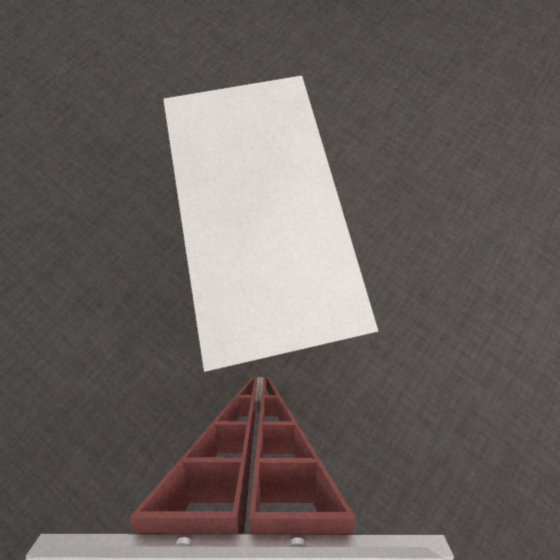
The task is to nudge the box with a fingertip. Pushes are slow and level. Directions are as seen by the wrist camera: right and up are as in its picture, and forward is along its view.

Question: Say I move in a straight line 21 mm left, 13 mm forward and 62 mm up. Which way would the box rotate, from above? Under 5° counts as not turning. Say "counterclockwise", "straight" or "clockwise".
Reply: clockwise

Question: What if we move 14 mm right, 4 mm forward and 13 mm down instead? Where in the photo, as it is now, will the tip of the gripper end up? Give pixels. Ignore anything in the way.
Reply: (282, 399)

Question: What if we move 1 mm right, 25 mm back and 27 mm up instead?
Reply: (259, 351)

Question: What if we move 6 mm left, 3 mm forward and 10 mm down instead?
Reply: (251, 395)
